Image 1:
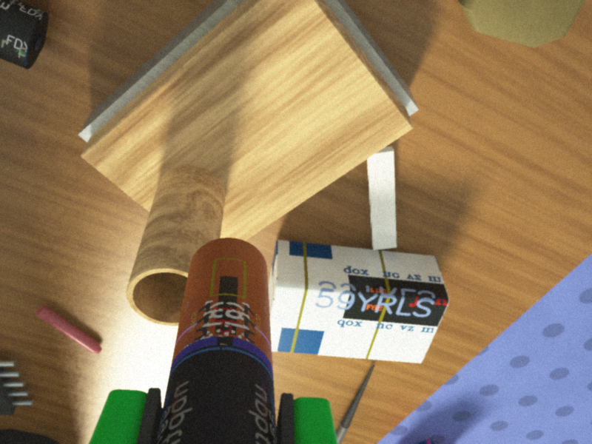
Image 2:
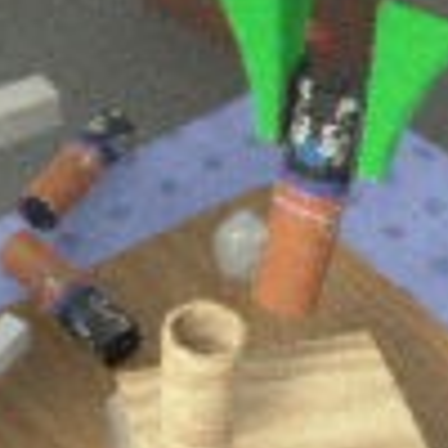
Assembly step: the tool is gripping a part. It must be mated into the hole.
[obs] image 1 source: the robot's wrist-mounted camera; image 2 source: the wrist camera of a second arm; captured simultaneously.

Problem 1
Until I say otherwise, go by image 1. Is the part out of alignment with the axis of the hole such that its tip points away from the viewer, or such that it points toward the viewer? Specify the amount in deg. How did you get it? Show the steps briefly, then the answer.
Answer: If it were straight, the part would be seen about 43° from end-on
It's seen about 31° from end-on
Its tail end leans 43 - 31 = 12° toward the viewer, so its tip points away from the viewer
Answer: Away, 12°
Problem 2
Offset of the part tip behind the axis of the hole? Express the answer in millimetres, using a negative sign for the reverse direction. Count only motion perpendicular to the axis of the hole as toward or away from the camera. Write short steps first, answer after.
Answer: Image 1: tip at (228, 271), hole at (169, 298)
Image 2: tip at (284, 297), hole at (204, 330)
Let g be the gap along the axis, d the offset away from image 1's camera, and s the offset to the right in image 1
s ≈ 13.3 mm
In image 1 it looks -8.7 mm out along the axis: 0.73 g + 0.69 d - 0.04 s = -8.7
In image 2 it looks 10.6 mm out along the axis: 0.7 g - 0.6 d - 0.38 s = 10.6
Solving: g = 6.4 mm, d = -18.6 mm
Answer: -18.6
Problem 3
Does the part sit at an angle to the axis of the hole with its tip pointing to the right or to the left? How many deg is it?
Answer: 0°
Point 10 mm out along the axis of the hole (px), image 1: (163, 327)
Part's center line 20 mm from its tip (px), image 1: (225, 321)
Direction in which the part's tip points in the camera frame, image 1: [-0.07, -0.43, 0.90]
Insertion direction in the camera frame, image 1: [-0.03, -0.61, 0.79]
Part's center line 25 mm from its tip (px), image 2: (305, 219)
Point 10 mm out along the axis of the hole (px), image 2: (206, 303)
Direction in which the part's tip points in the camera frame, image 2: [-0.12, 0.74, 0.66]
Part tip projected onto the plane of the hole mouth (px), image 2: (282, 314)
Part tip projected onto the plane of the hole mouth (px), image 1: (230, 253)
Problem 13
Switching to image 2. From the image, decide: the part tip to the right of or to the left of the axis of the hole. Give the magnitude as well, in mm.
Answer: Right, 20.7 mm
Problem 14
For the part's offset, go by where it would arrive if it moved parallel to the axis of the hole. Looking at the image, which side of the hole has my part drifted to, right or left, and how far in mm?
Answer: Right, 20.7 mm
